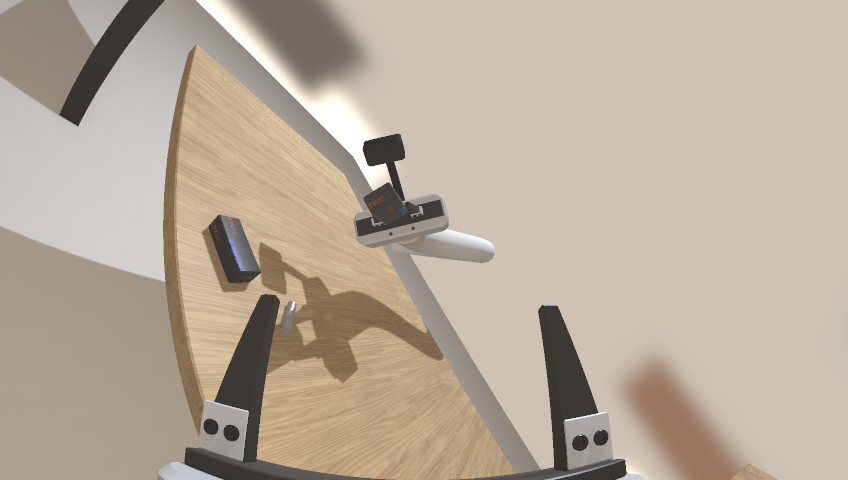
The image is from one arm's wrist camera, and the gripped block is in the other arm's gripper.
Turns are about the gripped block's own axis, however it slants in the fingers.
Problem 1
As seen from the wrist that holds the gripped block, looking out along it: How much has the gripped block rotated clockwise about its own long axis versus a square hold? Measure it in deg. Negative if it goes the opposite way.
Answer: 17

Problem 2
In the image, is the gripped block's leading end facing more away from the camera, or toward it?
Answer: Toward

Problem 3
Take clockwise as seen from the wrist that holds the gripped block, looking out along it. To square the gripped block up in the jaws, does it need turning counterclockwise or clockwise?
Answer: Counterclockwise

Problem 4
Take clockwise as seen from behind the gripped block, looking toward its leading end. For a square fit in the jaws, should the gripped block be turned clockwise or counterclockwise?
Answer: Counterclockwise
